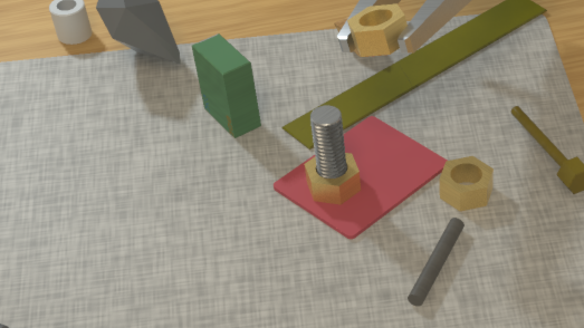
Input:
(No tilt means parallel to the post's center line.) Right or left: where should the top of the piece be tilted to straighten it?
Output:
right

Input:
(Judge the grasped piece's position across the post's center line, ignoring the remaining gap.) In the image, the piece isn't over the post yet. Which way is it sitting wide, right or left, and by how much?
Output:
Right, 31 mm

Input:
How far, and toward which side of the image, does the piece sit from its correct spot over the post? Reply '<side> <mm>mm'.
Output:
right 31mm

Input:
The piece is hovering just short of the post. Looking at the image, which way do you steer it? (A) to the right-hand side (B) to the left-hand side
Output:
B

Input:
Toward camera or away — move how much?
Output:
8 mm toward the camera.

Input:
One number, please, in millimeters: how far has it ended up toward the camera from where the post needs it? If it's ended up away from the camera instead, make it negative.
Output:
-8 mm

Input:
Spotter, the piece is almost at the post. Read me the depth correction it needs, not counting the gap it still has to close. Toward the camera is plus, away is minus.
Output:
+8 mm

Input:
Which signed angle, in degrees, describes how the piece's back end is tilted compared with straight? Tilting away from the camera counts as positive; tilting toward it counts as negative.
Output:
+11°

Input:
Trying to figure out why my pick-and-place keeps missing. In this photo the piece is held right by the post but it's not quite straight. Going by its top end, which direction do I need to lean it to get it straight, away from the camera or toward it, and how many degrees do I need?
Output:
Toward the camera, 11°

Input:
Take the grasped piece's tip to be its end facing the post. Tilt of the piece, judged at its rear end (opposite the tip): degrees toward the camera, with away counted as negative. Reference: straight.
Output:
-11°
